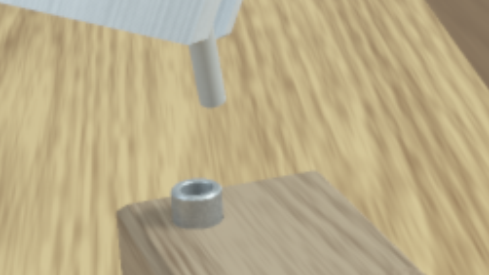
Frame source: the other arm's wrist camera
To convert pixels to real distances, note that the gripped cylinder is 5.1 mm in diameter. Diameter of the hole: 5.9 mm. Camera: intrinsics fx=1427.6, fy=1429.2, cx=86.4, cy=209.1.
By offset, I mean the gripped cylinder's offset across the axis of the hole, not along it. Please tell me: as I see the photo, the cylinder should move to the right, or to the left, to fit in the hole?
To the left
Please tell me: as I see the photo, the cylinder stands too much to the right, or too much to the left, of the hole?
Too much to the right
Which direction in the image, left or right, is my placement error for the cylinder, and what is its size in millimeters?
Right, 4.1 mm
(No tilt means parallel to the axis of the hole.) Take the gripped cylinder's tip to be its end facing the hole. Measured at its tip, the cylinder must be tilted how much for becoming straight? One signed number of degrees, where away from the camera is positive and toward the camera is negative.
-16°
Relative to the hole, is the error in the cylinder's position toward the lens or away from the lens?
Away from the lens
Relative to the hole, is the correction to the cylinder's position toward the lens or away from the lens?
Toward the lens
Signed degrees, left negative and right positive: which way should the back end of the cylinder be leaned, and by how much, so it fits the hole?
+6°
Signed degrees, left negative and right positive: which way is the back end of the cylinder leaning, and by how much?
-6°
